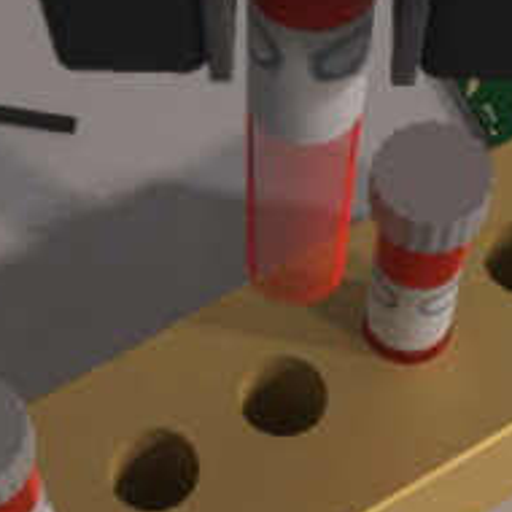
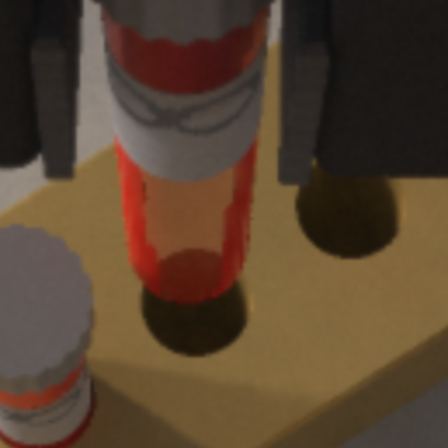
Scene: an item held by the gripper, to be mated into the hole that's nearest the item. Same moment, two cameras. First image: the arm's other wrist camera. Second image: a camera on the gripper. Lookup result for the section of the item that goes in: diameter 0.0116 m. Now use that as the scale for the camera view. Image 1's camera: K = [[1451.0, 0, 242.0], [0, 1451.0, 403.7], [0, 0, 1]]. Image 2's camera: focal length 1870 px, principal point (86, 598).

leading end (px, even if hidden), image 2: (188, 247)
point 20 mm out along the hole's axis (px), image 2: (200, 245)
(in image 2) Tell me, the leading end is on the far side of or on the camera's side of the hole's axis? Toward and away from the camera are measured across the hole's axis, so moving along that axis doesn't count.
camera's side
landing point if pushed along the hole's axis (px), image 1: (293, 374)
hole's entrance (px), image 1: (282, 395)
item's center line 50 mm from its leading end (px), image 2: (185, 19)
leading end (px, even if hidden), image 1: (295, 268)
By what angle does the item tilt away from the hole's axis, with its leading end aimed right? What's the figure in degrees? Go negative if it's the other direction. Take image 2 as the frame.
1
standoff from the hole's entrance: 29 mm
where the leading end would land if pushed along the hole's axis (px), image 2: (183, 330)
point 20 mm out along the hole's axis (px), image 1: (283, 328)
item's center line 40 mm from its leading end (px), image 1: (307, 56)
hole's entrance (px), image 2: (195, 302)
